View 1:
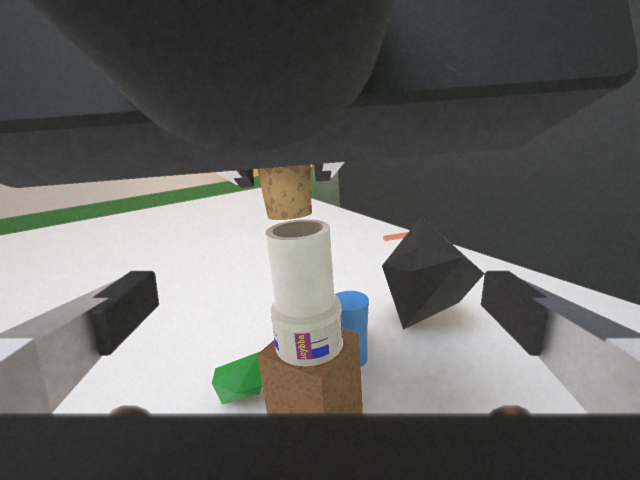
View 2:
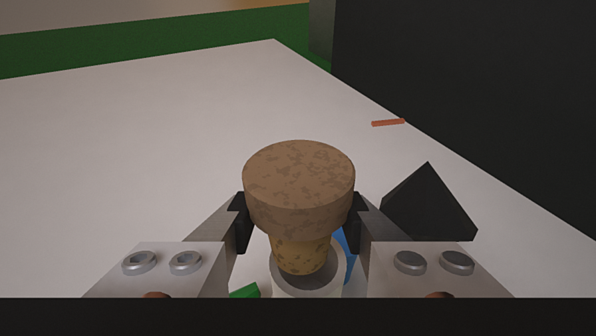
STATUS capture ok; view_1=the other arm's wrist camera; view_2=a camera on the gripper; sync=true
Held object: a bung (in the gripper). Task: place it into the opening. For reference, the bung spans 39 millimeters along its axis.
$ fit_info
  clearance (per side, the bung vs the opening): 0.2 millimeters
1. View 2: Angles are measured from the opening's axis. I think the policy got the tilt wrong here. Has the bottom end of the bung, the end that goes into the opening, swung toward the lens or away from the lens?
toward

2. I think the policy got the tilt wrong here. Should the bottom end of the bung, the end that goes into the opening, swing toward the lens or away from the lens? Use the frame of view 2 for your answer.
away

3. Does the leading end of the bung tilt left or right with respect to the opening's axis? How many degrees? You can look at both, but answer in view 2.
Right, 1 degree

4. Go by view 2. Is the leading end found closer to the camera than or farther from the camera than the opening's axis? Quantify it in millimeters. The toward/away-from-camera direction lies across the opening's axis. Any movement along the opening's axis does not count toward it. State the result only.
Closer, 0.2 mm
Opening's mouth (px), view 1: (297, 228)
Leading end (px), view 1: (289, 215)
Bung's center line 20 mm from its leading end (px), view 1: (284, 172)
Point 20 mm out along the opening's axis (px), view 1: (293, 187)
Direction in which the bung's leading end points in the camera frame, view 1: [0.09, 0.96, 0.26]
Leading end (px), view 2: (300, 250)
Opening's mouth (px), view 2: (307, 260)
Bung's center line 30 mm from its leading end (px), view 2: (298, 189)
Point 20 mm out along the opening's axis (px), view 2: (308, 229)
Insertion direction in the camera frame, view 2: [0.01, 0.76, 0.65]
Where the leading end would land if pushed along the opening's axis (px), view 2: (300, 260)
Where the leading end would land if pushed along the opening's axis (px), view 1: (291, 229)

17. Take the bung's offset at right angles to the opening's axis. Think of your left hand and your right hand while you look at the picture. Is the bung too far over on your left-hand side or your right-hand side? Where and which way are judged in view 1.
It's too far over on the left-hand side.
